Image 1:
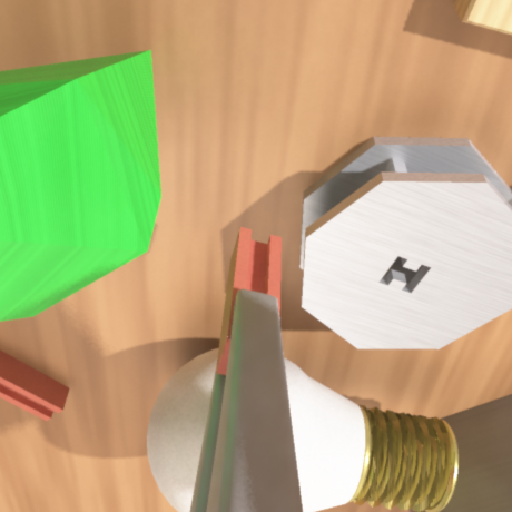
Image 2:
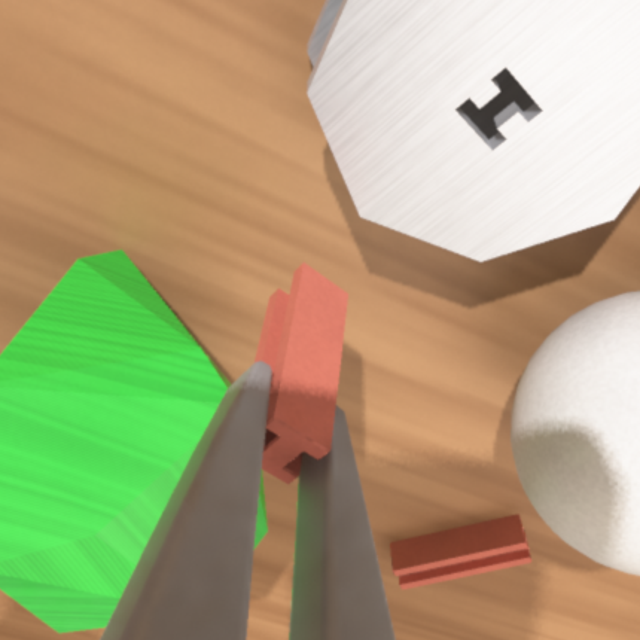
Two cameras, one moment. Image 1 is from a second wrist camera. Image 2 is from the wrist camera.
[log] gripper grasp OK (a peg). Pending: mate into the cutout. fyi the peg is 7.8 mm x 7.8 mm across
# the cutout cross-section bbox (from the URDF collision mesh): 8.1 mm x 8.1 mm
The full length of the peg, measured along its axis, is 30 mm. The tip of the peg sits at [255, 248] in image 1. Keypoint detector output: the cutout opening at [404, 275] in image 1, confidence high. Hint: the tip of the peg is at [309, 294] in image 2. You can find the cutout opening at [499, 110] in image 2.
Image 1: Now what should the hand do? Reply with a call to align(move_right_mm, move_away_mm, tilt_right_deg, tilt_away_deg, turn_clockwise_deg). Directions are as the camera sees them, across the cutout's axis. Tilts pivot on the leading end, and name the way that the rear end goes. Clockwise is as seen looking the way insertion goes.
align(28.7, 18.0, 0, 6, 7)
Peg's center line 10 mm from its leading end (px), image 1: [253, 280]
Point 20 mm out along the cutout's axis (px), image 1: [420, 346]
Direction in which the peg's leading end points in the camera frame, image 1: [0.00, -0.61, 0.79]
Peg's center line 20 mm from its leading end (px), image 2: [291, 391]
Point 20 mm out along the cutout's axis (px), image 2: [529, 190]
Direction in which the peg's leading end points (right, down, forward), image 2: [0.07, -0.64, 0.76]
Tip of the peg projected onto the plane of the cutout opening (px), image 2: [309, 262]
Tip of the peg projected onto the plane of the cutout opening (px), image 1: [256, 222]
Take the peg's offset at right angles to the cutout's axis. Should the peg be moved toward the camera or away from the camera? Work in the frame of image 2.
toward the camera
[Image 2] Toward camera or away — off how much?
18 mm away from the camera.
